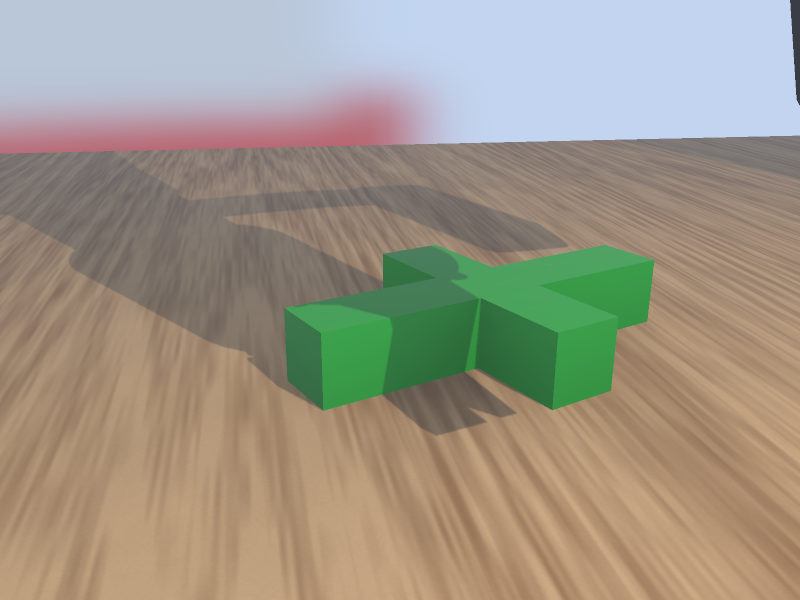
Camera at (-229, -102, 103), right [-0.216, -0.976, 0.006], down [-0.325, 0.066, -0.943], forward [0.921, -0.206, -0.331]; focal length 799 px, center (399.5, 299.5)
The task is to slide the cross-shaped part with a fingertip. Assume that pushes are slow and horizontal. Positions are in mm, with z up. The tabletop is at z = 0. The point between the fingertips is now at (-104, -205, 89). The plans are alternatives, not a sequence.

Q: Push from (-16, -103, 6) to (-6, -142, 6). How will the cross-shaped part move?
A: It slides along with almost no turn.

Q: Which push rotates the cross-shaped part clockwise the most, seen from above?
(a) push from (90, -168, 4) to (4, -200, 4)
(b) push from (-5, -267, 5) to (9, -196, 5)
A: (a)

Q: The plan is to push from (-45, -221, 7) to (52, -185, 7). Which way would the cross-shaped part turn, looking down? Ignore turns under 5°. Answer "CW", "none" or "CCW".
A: CCW

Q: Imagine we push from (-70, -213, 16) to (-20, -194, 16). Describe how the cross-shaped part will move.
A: It slides along with almost no turn.

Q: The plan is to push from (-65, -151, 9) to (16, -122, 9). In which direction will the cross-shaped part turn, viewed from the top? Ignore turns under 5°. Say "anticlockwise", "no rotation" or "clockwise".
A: clockwise

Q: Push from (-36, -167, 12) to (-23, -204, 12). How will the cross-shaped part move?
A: It slides, and turns counterclockwise by about 25° (seen from above).

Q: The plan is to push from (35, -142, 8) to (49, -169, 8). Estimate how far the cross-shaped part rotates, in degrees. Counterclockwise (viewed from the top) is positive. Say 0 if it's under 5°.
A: -16

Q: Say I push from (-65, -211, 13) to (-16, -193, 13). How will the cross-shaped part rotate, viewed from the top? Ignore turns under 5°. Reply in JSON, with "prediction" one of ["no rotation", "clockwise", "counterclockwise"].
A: {"prediction": "no rotation"}

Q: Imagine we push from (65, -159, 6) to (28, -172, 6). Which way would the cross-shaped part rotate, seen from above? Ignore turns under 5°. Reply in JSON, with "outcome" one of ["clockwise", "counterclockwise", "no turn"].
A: {"outcome": "no turn"}

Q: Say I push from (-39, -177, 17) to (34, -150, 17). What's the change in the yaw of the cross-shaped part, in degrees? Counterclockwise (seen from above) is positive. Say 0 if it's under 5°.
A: -43

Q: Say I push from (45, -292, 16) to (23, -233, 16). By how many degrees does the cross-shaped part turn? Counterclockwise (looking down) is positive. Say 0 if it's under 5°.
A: 0

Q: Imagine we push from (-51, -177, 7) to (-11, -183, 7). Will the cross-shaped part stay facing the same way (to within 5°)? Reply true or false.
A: false

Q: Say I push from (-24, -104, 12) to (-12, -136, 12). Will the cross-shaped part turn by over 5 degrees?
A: No
